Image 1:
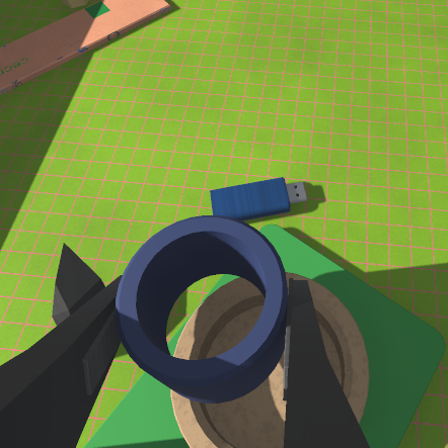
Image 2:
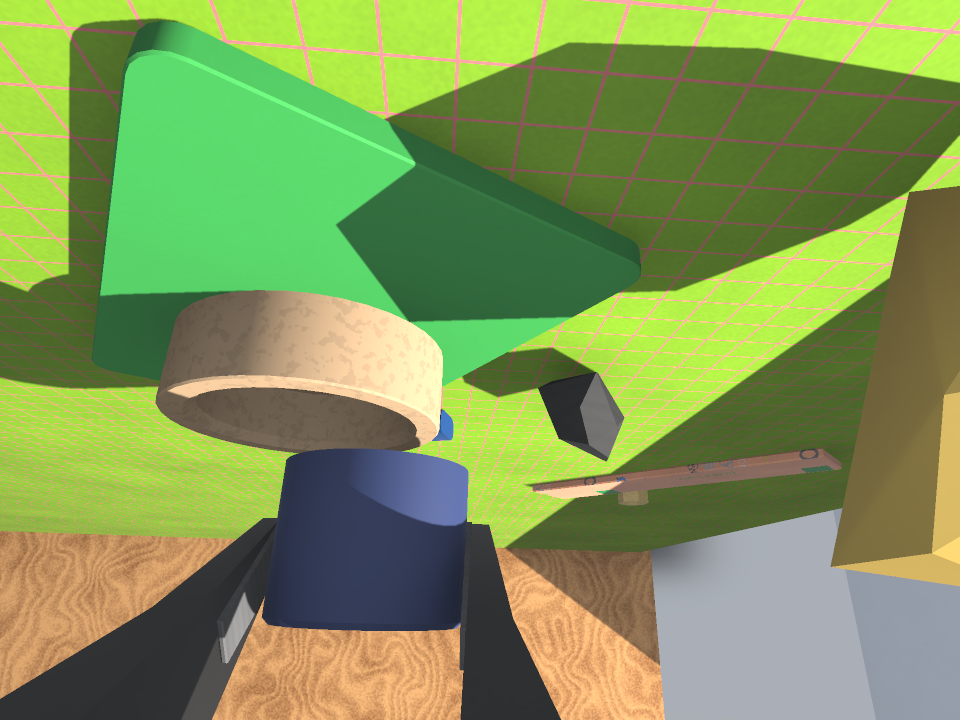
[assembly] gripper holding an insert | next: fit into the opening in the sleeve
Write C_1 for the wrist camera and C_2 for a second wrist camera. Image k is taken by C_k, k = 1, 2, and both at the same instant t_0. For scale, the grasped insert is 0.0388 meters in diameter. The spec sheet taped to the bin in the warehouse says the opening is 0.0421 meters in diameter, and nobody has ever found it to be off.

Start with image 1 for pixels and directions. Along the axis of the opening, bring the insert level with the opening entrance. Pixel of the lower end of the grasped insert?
x=222, y=330
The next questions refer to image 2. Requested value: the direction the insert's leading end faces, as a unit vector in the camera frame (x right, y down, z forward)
[0.03, -0.93, 0.38]
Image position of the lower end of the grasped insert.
x=379, y=469
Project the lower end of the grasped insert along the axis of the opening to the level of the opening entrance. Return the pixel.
x=382, y=438
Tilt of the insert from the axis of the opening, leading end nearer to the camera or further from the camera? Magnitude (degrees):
0.3° nearer
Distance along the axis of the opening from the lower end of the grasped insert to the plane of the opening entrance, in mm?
6.9 mm
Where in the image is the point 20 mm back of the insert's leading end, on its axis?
x=369, y=567
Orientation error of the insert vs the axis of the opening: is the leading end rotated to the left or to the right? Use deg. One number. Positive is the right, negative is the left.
0.0
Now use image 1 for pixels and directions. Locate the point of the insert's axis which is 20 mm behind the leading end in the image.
x=208, y=304
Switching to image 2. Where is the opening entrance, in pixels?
x=305, y=425
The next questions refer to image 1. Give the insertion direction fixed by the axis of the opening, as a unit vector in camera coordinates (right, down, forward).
[-0.01, 0.56, 0.83]
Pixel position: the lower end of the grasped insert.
x=219, y=324
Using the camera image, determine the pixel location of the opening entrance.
x=270, y=366
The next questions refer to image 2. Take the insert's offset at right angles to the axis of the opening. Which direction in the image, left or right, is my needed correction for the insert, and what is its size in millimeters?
Left, 16.3 mm
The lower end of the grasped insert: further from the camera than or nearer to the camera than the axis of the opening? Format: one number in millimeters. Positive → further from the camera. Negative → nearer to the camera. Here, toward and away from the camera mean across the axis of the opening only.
5.5
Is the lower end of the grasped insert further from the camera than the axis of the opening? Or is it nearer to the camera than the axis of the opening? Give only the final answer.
Further
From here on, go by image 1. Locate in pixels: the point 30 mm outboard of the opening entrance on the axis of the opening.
x=264, y=343
